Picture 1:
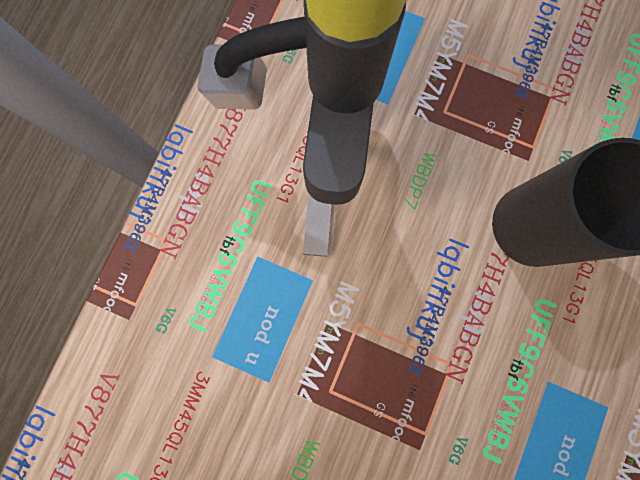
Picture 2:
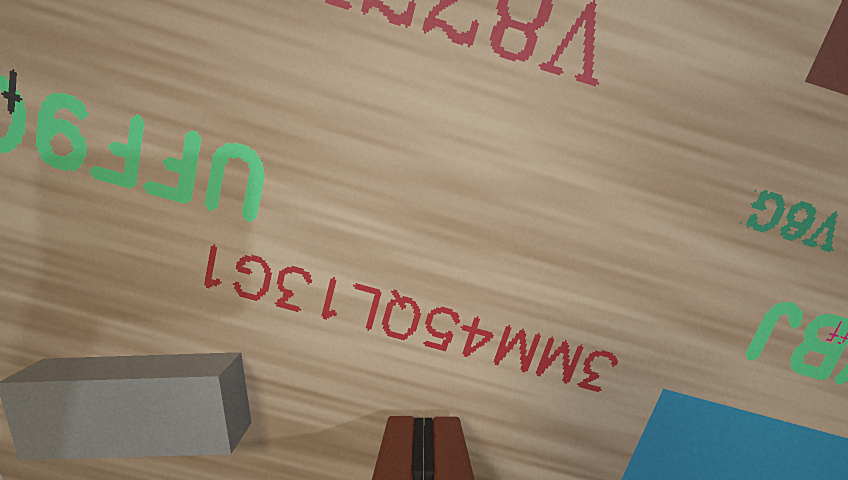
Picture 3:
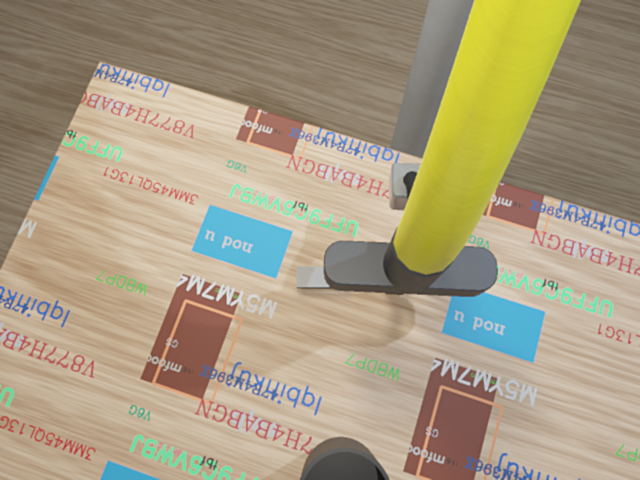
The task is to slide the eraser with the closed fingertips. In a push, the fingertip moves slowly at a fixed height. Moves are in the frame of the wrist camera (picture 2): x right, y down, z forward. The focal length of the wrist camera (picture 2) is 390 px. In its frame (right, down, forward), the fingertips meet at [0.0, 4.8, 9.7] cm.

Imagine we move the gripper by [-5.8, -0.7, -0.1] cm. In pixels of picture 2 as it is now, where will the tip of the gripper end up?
[189, 406]

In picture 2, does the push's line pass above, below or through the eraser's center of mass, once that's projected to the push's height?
Through it

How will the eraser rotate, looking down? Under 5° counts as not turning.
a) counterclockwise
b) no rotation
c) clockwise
b
